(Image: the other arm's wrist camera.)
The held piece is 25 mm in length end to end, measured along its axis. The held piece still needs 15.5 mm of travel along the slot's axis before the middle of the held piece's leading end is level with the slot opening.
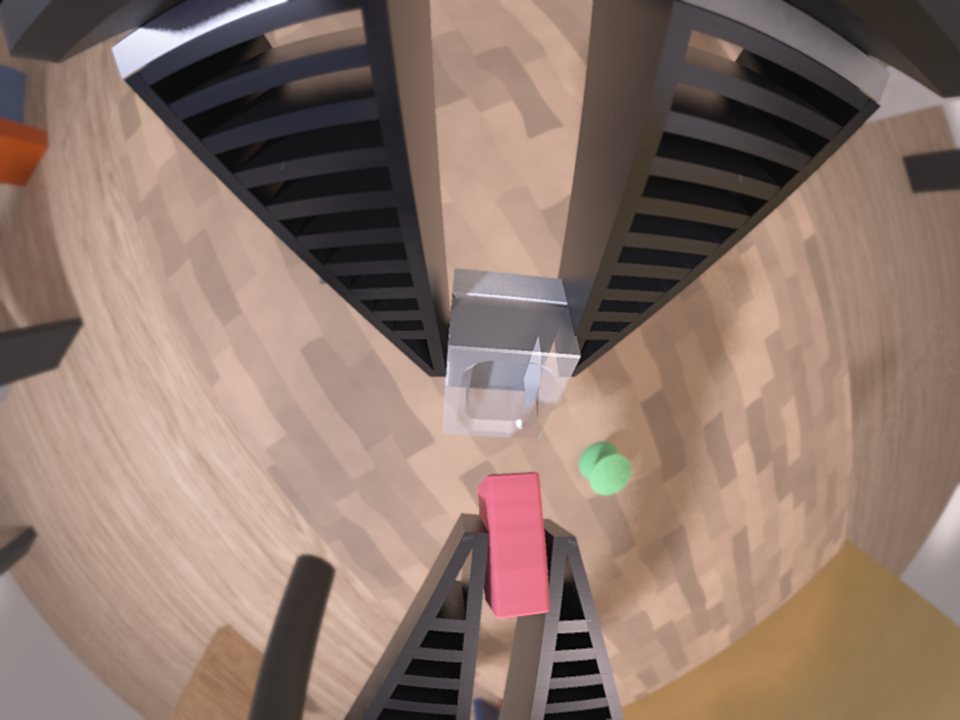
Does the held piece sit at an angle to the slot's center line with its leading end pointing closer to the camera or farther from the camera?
closer
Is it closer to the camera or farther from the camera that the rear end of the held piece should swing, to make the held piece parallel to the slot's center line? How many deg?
closer, 14.7°
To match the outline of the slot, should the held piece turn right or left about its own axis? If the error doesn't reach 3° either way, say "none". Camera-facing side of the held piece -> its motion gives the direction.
none
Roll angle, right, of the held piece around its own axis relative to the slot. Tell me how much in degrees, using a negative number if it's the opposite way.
-1.0
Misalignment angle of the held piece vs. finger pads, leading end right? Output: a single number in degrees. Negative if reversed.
-7.8
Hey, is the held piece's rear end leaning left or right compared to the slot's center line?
right
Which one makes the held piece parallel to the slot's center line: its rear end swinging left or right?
left
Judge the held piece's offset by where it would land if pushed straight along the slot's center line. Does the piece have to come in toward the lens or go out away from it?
in
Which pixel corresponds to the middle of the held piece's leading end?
[505, 479]
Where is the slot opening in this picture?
[502, 401]
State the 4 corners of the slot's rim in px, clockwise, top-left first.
[473, 366], [549, 371], [524, 428], [464, 426]
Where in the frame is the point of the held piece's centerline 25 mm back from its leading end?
[514, 605]
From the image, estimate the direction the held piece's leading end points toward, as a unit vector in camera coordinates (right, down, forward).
[-0.06, -0.91, 0.40]
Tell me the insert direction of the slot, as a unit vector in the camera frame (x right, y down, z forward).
[-0.01, -0.78, 0.62]
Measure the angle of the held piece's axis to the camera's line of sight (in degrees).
83.2°
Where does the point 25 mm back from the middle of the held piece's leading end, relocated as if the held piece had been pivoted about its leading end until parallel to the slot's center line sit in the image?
[510, 609]
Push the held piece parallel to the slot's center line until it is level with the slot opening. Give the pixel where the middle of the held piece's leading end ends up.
[502, 411]
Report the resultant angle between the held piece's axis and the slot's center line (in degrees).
14.8°
